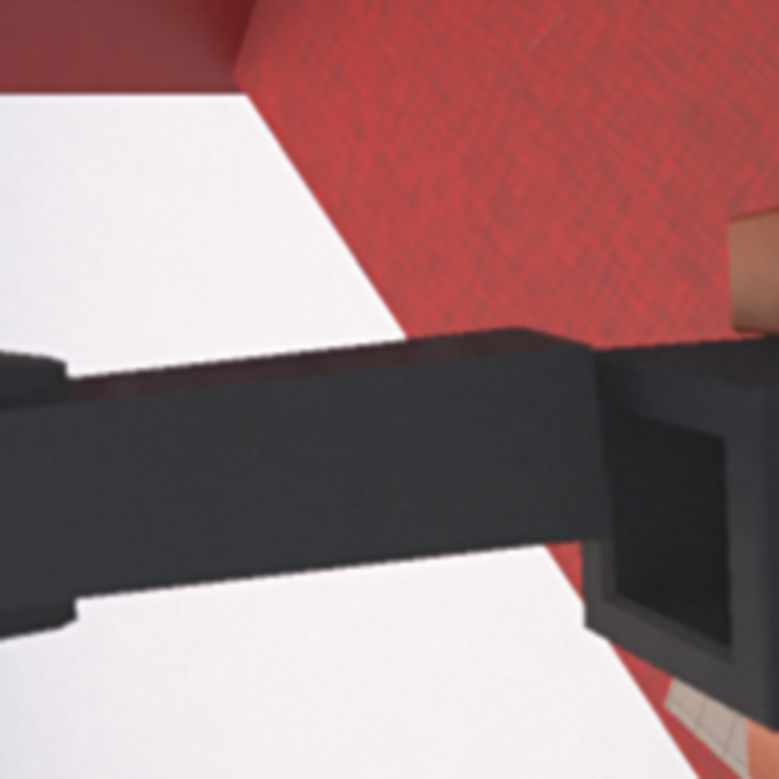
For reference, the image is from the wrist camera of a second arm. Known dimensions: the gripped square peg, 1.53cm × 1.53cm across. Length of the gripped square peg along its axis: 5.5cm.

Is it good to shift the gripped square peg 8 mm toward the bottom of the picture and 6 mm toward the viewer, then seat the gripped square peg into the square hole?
No. Tilt the gripped square peg's rear end 8° toward the viewer, pivoting on its leading end. Then make that move, and push it straight in.
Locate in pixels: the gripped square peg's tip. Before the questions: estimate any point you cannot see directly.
(562, 425)
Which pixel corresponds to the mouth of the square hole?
(658, 522)
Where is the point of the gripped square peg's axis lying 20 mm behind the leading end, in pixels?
(324, 452)
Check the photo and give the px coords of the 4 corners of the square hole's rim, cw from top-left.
(599, 407), (718, 439), (726, 653), (606, 593)
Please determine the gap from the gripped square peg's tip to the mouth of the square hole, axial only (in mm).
3
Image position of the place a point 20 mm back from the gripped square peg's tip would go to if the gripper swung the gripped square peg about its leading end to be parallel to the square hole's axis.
(333, 443)
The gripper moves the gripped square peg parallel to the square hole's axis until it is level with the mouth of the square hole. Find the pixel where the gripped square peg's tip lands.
(597, 422)
